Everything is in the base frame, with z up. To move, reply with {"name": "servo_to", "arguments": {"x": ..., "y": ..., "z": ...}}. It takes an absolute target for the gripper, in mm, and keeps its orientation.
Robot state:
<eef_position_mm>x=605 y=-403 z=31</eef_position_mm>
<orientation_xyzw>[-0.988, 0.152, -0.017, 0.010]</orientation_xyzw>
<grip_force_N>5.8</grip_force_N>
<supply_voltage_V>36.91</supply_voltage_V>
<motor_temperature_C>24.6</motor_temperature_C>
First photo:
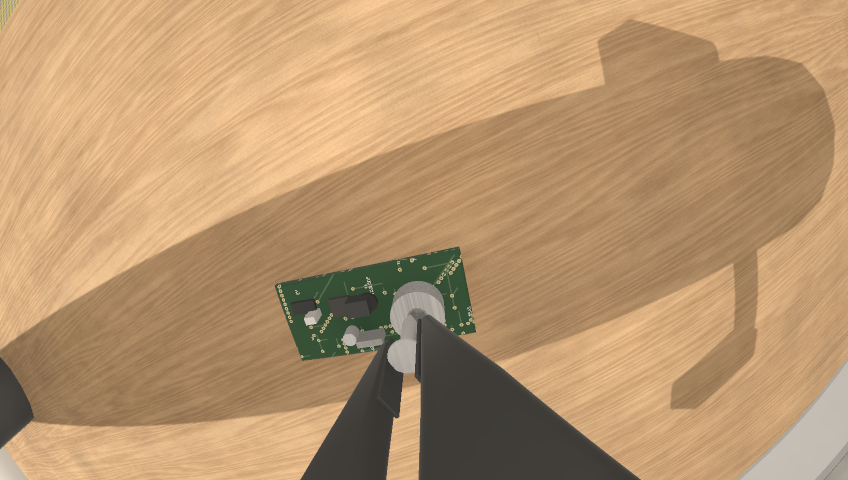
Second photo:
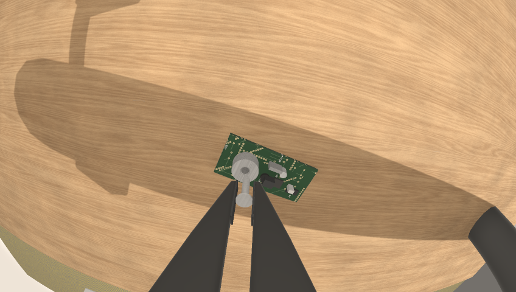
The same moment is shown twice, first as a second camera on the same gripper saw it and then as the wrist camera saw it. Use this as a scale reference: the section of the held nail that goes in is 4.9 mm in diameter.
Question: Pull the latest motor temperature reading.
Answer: 24.6 C
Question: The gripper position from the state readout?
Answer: x=605 y=-403 z=31
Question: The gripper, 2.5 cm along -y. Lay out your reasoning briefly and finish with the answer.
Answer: Now at x=605 y=-403 z=31
Move by x=0 y=-25 z=0
x: 605 + 0 = 605
y: -403 - 25 = -428
z: 31 + 0 = 31
=> {"name": "servo_to", "arguments": {"x": 605, "y": -428, "z": 31}}
